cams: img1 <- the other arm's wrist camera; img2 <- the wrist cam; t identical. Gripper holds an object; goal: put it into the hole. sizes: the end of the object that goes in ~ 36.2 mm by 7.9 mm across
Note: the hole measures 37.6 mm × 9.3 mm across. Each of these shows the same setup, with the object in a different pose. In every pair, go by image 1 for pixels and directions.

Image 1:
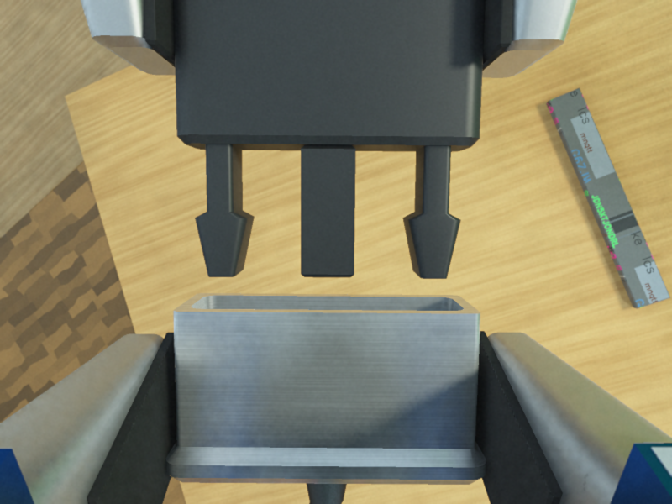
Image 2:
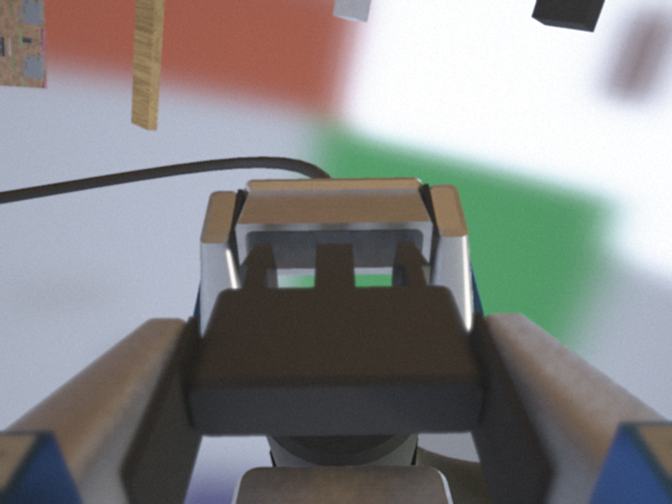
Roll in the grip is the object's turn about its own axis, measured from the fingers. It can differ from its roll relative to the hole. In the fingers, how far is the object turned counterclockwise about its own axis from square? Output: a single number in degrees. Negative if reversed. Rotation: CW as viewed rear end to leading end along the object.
0

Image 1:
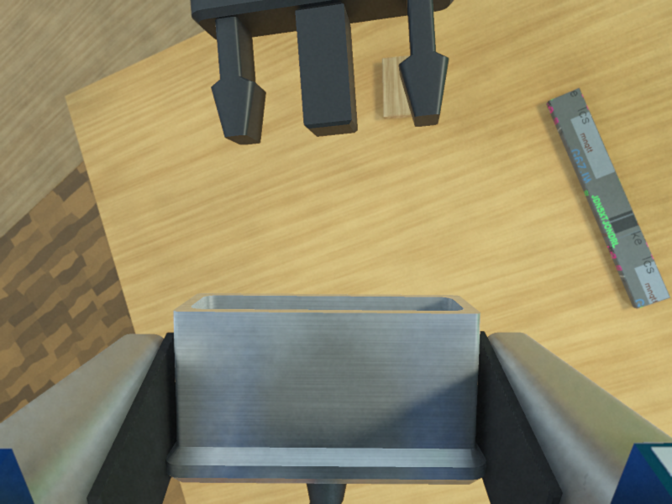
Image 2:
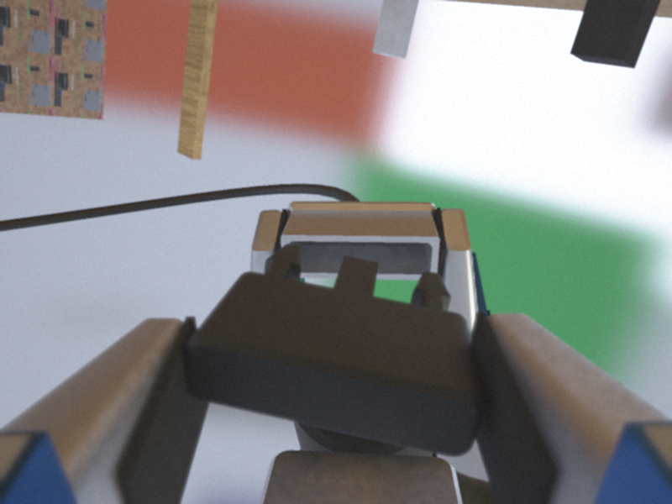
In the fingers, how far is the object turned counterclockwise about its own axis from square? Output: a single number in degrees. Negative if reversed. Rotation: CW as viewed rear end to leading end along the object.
-9
